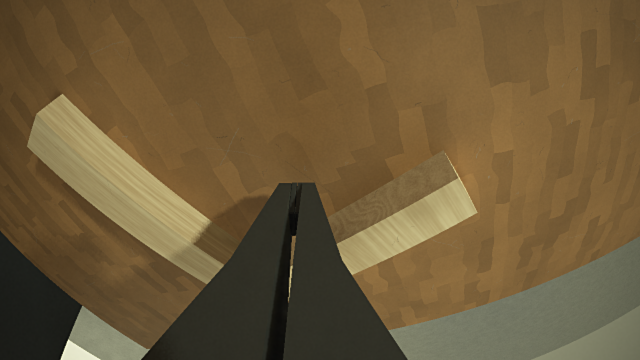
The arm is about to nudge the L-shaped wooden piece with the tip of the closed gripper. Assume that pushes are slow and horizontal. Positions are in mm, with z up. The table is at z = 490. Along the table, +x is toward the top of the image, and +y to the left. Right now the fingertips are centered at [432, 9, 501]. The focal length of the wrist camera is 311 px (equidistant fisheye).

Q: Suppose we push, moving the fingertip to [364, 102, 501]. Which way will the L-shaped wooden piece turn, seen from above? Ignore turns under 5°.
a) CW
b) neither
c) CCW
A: b

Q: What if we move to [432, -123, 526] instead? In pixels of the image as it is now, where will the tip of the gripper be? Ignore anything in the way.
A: [595, 228]
